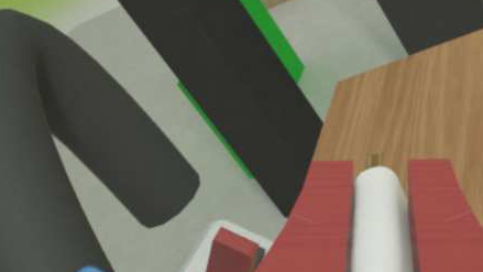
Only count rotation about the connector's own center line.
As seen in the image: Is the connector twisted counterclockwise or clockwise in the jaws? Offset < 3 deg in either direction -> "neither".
counterclockwise
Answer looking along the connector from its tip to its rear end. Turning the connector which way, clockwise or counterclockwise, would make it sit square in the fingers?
counterclockwise
